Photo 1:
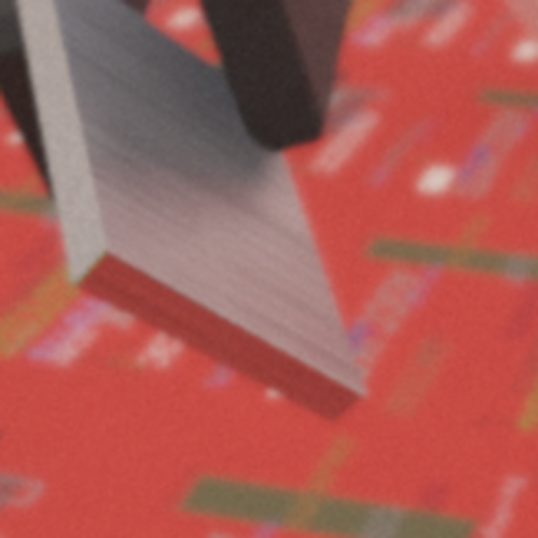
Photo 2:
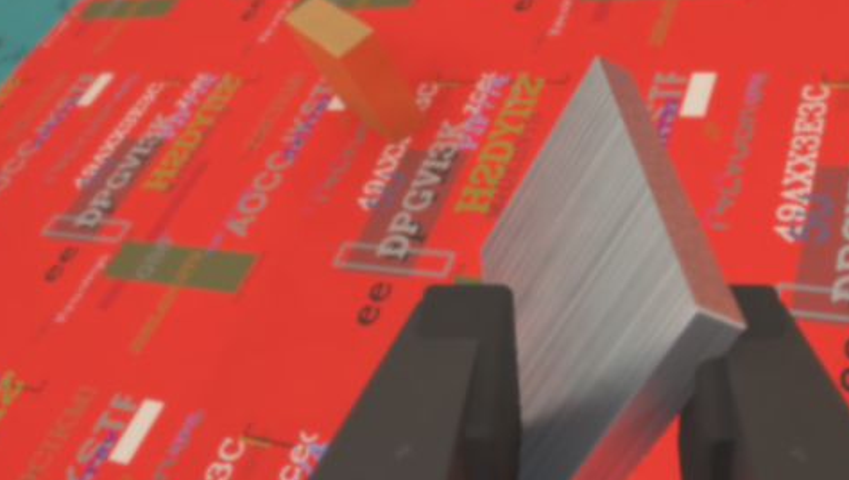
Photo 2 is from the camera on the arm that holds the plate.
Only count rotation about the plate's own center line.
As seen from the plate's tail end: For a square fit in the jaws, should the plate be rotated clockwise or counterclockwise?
counterclockwise
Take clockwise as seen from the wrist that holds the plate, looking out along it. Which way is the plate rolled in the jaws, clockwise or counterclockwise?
clockwise
